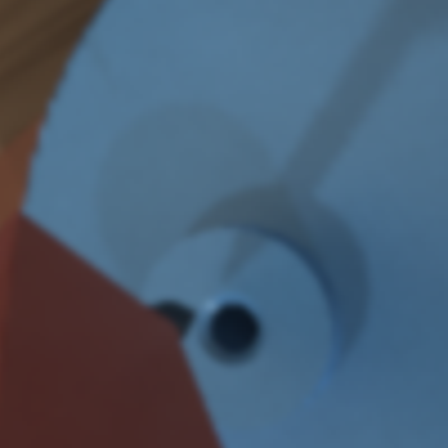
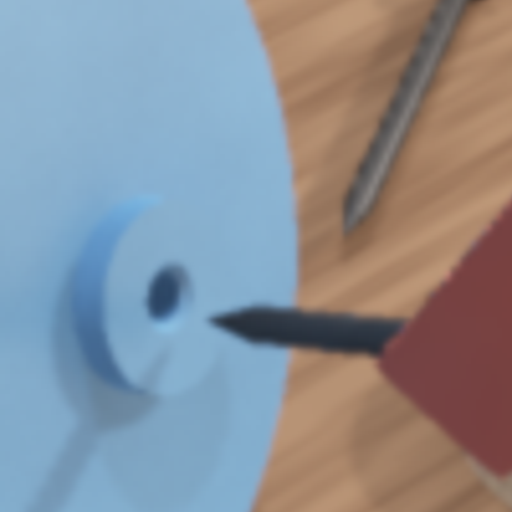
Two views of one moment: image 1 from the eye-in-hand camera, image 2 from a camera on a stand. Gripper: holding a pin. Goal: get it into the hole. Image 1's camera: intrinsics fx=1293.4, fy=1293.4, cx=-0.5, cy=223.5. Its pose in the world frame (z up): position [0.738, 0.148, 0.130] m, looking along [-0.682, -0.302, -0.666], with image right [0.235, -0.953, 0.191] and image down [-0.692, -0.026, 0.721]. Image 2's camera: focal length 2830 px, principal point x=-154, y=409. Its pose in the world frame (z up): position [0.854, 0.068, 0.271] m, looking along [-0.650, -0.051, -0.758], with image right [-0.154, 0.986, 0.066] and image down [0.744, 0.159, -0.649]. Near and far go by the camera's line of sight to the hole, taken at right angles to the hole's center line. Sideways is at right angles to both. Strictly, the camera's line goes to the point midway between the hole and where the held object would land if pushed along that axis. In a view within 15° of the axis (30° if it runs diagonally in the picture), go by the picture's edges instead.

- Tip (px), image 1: x=193, y=313
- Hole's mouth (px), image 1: x=230, y=329
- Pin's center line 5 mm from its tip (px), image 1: x=176, y=319
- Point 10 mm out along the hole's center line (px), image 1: x=197, y=342
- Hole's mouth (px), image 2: x=170, y=297
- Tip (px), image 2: x=209, y=319
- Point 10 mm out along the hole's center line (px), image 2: x=243, y=304
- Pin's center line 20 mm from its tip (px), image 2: x=361, y=335
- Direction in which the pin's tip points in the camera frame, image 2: [-0.67, -0.10, 0.73]
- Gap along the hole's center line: 3 mm
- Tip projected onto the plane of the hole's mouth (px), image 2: x=185, y=317
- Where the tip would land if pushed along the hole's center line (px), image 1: x=204, y=309

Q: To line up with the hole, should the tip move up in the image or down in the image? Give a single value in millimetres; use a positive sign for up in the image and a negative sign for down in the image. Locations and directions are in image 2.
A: 2

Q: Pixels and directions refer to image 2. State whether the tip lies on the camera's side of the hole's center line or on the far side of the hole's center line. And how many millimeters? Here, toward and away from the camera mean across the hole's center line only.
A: Far side, 3 mm

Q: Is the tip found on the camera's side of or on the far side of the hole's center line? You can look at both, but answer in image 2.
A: Far side

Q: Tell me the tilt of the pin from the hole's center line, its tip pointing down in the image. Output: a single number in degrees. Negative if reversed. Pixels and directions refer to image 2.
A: 0
